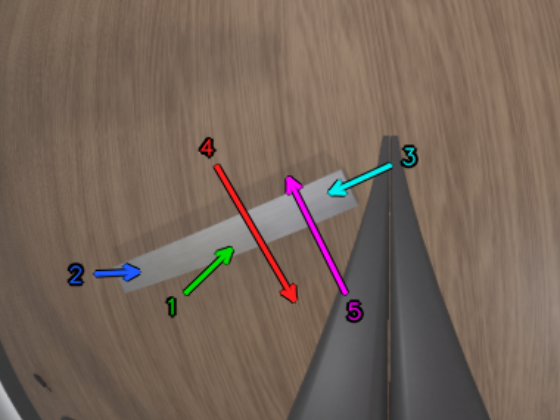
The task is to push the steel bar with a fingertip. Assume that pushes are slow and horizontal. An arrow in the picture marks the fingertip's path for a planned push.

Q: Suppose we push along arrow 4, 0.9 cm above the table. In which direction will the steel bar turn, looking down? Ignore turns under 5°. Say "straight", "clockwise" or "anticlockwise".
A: clockwise
